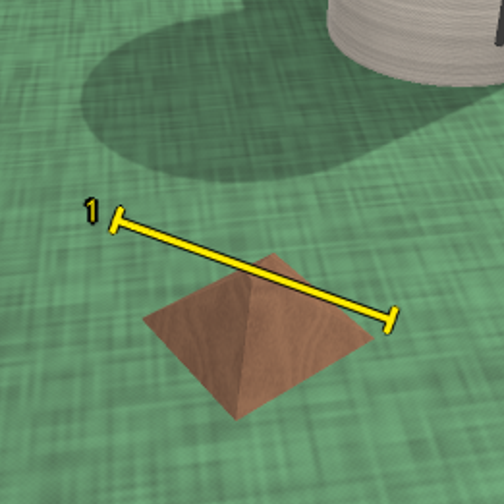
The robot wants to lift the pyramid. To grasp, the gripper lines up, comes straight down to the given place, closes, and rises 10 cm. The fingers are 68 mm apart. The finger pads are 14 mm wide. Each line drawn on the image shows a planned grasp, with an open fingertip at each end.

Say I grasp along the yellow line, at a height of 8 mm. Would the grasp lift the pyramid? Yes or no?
No
